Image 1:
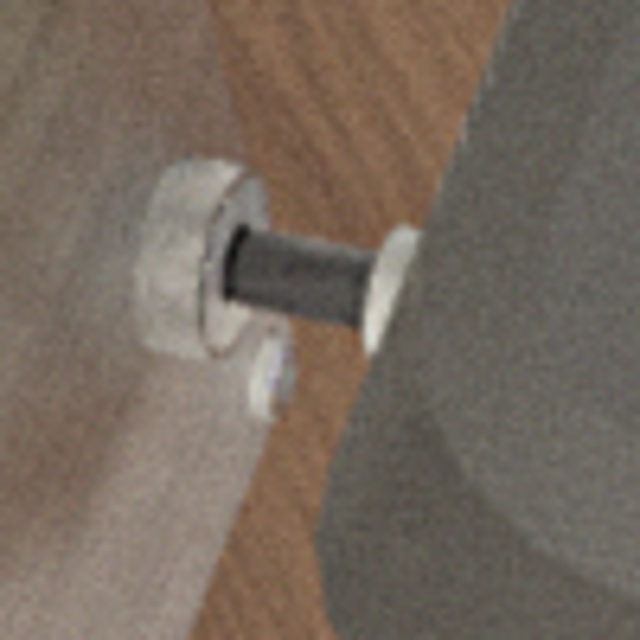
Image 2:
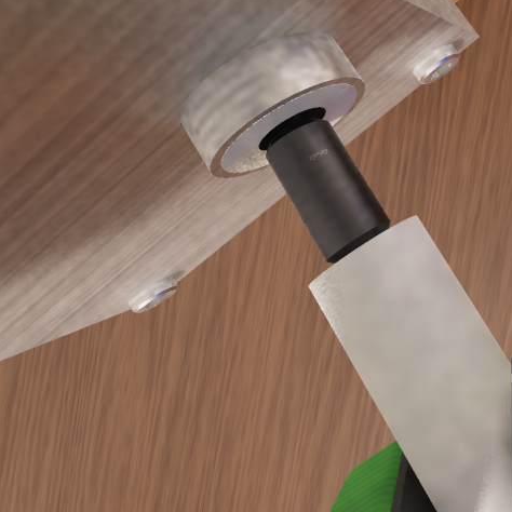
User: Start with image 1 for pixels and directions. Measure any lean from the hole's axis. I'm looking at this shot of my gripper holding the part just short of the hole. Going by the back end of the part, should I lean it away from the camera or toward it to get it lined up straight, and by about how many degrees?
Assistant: Away from the camera, 2°
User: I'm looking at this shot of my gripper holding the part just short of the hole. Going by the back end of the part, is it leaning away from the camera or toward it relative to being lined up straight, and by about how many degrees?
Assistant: Toward the camera, 2°
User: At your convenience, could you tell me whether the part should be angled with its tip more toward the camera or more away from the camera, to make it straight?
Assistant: Toward
